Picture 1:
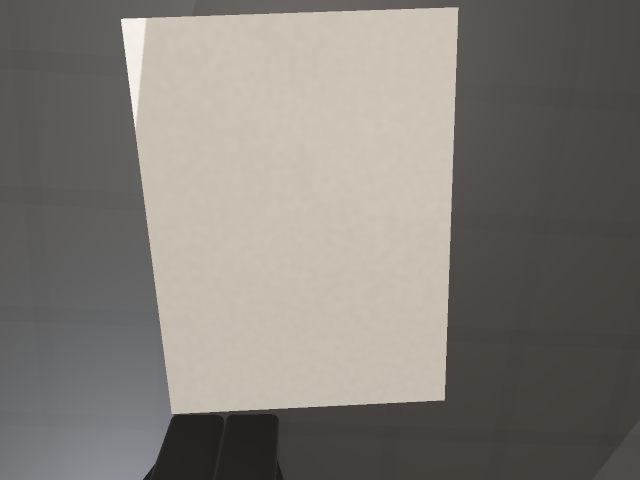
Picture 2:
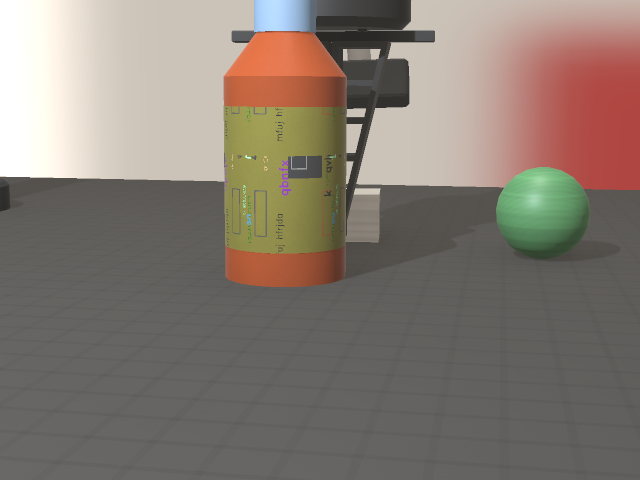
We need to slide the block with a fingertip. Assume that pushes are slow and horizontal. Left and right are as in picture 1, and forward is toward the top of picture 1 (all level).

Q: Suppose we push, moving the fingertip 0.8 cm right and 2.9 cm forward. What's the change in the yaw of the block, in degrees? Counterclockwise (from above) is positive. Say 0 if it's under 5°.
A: 0
